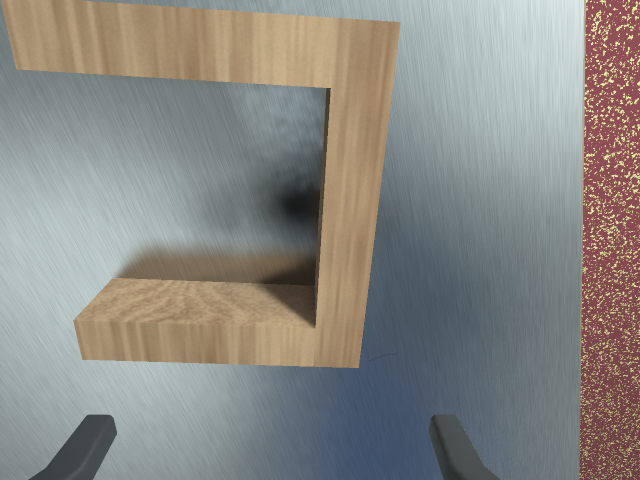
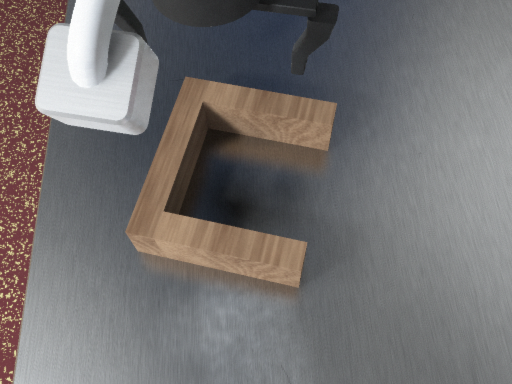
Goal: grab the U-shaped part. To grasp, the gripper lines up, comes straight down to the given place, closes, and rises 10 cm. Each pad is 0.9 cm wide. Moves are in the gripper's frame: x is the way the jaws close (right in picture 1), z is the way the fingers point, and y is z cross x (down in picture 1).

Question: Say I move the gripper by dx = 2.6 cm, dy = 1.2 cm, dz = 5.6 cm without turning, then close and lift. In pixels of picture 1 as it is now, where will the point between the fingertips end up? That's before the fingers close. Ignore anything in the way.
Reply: (340, 343)

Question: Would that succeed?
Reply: No

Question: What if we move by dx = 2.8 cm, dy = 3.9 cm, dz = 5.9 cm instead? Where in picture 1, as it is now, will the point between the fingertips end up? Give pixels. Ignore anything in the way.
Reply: (342, 383)

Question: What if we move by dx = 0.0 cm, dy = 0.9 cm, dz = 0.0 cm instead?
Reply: (275, 446)
